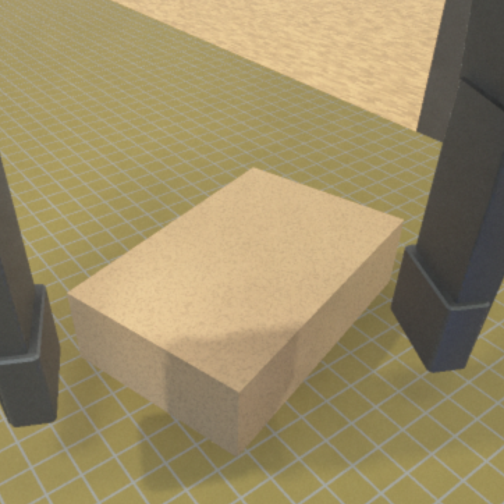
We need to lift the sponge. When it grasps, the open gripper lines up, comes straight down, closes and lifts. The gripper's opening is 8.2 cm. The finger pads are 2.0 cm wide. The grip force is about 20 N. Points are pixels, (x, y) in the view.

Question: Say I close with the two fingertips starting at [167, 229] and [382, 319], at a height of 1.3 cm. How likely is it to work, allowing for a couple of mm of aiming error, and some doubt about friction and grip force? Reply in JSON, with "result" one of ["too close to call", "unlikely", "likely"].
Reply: {"result": "likely"}
